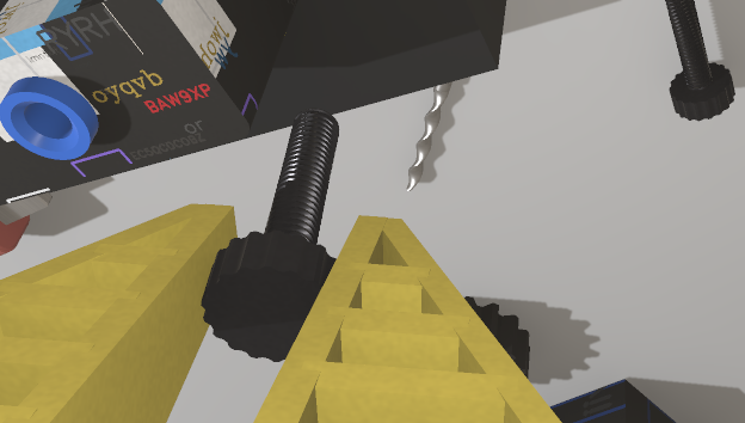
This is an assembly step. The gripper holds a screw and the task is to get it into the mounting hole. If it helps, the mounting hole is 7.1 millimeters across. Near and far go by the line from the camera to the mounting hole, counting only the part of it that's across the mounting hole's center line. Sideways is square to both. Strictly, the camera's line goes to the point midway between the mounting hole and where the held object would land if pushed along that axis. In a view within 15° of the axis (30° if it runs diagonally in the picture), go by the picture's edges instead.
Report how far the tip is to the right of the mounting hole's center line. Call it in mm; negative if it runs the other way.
32.0
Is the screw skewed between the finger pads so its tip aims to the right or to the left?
Left
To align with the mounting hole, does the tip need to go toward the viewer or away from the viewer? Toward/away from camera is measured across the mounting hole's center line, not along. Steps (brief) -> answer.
Tip at [316, 126], mounting hole at [44, 127]
Gap along the axis ≈ 13.3 mm
Pushed straight in, it lands at [336, 62]
Its miss has a component of 182.8 px toward the viewer
Scale that way ≈ 4.97 px/mm
Offset = 182.8 / 4.97 = 36.8 mm
=> Away
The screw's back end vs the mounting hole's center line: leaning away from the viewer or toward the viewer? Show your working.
Tip at [316, 126]
30 mm back along its center line: [277, 293]
If it were straight, that would be at [261, 309]
The difference has a component of 20.1 px toward the viewer
At about 5.81 px/mm, that's 20.1 / 5.81 = 3.5 mm
Its back end leans asin(3.5 / 30) = 7° that way, so its tip points away from the viewer
=> Toward
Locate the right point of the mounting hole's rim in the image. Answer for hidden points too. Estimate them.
[68, 137]
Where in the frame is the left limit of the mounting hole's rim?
[20, 116]
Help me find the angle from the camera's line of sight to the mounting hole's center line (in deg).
49°
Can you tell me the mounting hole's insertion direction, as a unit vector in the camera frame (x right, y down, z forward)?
[0.08, -0.77, 0.64]
